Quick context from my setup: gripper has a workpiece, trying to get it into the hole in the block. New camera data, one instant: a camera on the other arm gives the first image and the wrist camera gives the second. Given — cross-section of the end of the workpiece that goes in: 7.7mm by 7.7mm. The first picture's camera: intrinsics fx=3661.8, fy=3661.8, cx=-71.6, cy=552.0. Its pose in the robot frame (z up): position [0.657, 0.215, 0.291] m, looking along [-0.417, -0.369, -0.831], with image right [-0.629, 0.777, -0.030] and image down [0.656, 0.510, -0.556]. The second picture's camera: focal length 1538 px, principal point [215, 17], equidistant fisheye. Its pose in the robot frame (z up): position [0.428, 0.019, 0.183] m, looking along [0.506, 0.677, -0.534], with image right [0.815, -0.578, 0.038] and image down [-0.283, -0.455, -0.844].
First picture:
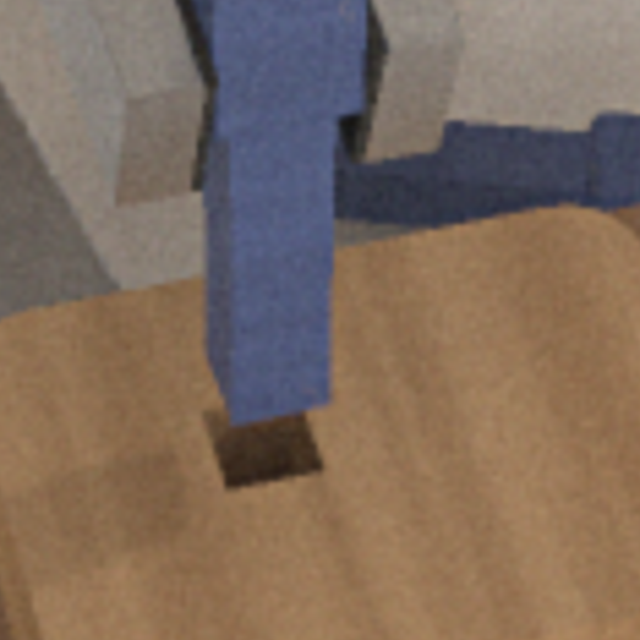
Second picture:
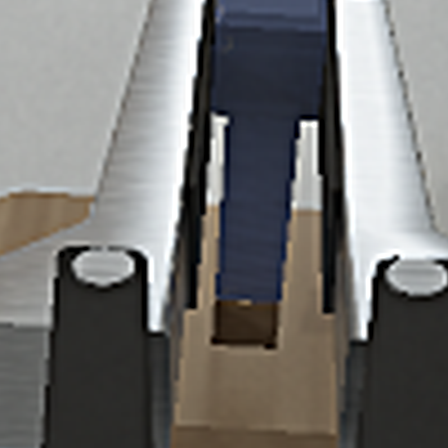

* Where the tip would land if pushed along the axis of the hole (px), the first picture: [262, 440]
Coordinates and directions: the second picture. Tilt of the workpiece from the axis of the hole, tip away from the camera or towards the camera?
Away
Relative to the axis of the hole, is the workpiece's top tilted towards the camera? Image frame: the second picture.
Yes
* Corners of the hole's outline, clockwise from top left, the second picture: [214, 299], [279, 303], [278, 349], [210, 345]
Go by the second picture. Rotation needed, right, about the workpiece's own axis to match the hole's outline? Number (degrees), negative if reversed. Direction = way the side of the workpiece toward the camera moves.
0
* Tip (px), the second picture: [249, 276]
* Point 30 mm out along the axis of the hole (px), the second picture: [259, 124]
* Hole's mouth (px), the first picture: [262, 440]
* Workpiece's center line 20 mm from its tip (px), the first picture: [267, 192]
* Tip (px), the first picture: [267, 382]
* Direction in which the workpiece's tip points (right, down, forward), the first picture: [0.07, 0.66, 0.75]
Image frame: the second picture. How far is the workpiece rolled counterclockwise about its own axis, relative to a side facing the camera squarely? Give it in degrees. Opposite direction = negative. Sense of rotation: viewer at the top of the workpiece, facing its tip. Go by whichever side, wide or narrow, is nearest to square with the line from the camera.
+2
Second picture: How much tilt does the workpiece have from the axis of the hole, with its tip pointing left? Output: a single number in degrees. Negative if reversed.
+1
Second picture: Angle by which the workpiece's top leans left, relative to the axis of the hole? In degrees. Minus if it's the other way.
-1
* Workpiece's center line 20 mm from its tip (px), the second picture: [259, 158]
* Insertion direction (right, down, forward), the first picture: [0.03, 0.56, 0.83]
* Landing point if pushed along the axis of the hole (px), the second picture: [245, 324]
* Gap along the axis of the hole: 7.8 mm
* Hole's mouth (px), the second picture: [245, 324]
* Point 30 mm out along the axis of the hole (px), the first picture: [281, 200]
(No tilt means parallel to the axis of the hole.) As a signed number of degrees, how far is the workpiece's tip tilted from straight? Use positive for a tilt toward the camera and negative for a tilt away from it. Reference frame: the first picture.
+7°
